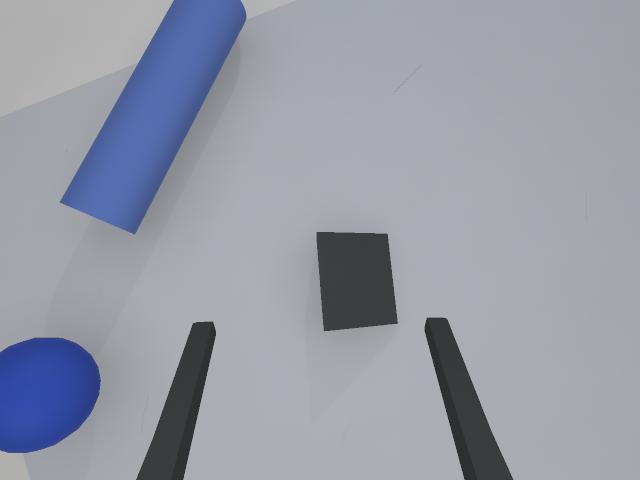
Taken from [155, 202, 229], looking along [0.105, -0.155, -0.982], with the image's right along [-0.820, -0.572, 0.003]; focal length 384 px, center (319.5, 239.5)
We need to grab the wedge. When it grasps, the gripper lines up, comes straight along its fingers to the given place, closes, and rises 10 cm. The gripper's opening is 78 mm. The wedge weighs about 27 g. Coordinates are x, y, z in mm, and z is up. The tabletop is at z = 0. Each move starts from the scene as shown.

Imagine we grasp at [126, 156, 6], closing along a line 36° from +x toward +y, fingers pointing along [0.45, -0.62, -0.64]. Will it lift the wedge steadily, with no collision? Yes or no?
No

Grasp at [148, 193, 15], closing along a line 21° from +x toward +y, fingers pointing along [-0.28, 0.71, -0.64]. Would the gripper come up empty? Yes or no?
Yes
